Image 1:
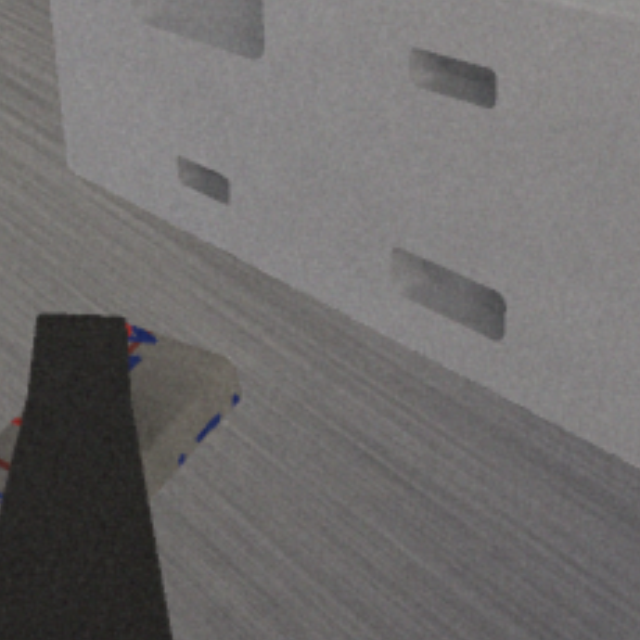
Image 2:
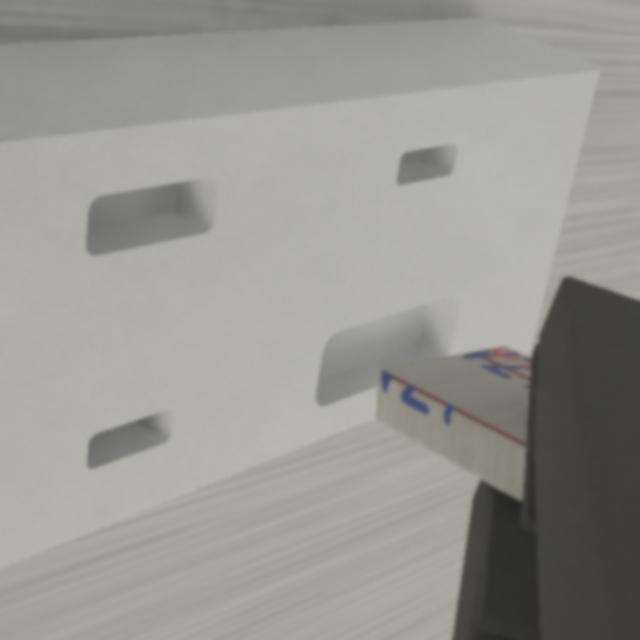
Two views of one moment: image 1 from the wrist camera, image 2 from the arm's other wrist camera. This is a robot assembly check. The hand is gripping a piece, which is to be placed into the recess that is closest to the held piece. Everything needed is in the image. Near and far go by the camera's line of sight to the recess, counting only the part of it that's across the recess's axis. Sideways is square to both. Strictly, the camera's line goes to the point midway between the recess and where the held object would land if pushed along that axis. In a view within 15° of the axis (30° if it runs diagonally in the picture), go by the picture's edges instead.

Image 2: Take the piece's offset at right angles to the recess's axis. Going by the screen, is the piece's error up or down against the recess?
The error is down on the screen.

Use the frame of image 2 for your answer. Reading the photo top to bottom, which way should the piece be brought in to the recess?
Toward the top

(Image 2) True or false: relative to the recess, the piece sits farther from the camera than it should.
True

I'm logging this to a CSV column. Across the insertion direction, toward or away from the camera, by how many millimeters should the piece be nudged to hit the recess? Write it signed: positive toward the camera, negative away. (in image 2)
7.0

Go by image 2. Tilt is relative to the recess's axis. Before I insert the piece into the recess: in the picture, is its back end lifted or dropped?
Lifted

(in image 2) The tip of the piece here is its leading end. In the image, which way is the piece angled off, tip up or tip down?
Tip down

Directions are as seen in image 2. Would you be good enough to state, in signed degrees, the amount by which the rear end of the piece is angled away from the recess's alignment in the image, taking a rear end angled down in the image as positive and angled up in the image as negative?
-2°

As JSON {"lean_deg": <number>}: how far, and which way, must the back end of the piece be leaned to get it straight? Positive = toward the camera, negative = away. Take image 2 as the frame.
{"lean_deg": -18}
